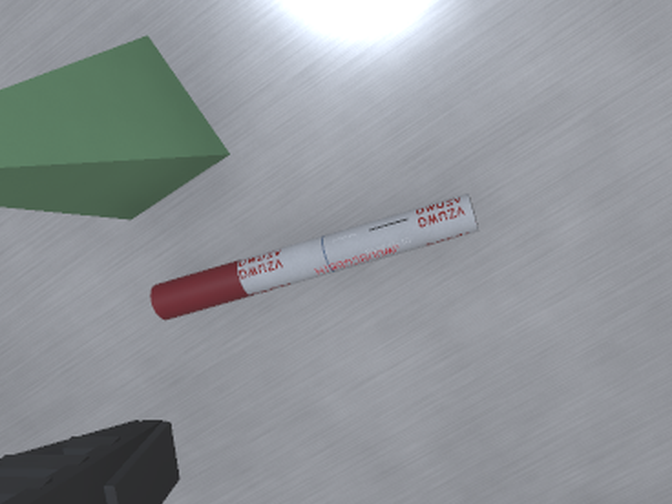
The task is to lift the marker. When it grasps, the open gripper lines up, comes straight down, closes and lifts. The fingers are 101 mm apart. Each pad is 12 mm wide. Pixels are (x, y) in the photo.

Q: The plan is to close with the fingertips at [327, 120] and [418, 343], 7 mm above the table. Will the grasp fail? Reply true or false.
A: false
